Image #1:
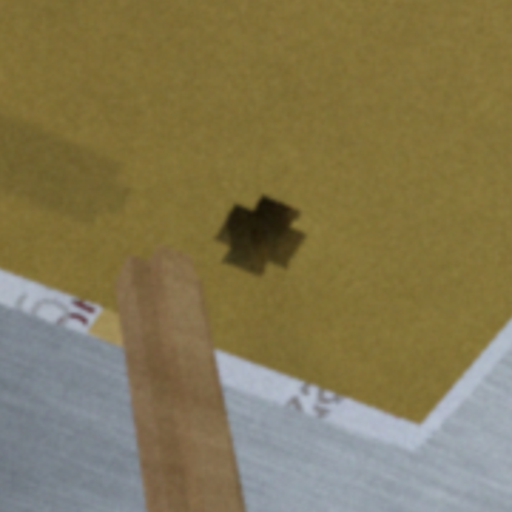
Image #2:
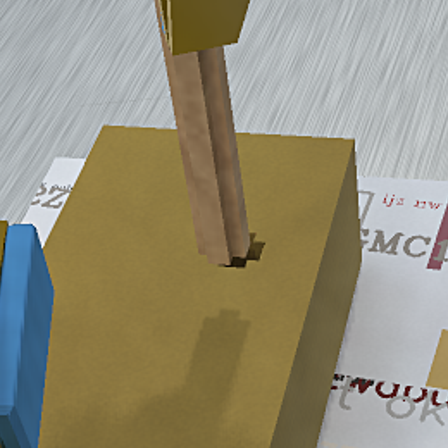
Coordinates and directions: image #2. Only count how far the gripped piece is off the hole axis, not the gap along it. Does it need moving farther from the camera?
Yes.

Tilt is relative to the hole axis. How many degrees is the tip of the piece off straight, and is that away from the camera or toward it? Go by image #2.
2.3°, toward the camera

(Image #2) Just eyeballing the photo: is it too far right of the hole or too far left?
It's too far left.

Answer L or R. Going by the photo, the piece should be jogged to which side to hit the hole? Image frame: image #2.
R
